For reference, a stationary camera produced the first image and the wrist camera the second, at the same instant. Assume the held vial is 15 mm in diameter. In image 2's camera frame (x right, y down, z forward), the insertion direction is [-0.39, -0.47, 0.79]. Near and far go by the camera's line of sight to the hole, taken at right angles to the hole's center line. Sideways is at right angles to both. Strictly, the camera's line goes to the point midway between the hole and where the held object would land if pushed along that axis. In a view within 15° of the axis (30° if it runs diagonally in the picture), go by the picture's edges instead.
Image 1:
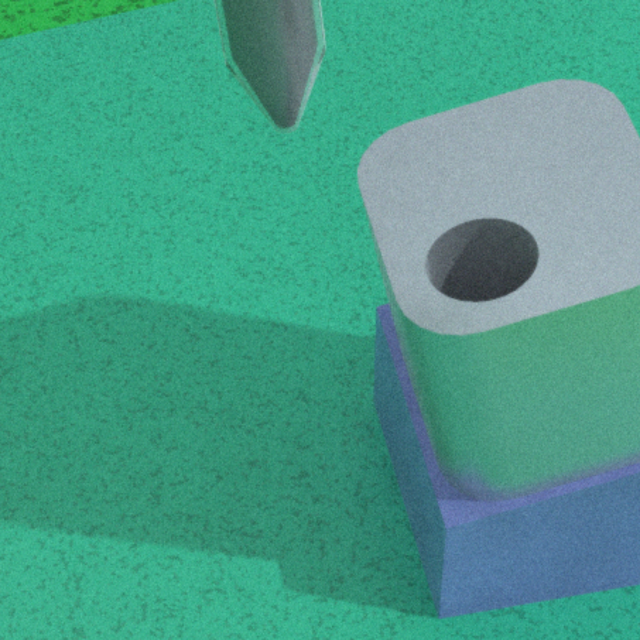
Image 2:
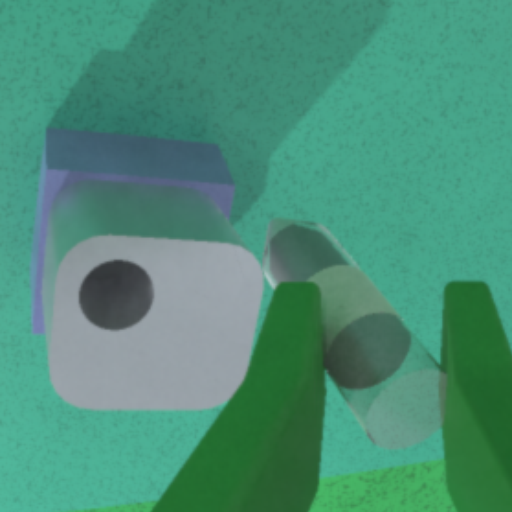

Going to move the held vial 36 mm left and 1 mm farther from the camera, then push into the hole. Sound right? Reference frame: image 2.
Not yet. Swing the held vial's back end 7° closer to the camera, pivoting on its tip. Then make that move, and guide it straight in.

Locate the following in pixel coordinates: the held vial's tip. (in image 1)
[286, 125]

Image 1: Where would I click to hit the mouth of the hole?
[481, 259]

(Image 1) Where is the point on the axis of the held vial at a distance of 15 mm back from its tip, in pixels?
[273, 43]

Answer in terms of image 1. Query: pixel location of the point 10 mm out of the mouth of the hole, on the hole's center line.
[472, 210]

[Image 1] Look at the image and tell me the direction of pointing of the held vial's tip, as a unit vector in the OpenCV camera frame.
[0.12, 0.68, 0.73]

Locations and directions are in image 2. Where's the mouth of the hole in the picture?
[116, 295]

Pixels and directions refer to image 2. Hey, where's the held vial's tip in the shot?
[276, 225]

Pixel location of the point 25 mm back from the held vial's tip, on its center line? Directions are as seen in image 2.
[321, 287]

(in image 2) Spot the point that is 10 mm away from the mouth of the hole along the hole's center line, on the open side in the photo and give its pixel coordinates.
[122, 316]

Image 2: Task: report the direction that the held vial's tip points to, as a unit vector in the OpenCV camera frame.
[-0.41, -0.57, 0.71]

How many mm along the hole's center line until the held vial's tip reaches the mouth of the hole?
9 mm

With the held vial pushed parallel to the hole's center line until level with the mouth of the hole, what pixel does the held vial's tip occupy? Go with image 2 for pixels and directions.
[263, 210]

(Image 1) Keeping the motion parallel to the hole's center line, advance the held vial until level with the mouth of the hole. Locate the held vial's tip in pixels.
[299, 170]

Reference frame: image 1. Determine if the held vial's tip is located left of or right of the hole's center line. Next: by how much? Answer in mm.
23 mm left

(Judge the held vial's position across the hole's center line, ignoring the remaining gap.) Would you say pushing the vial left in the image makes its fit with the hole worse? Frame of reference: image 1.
Yes
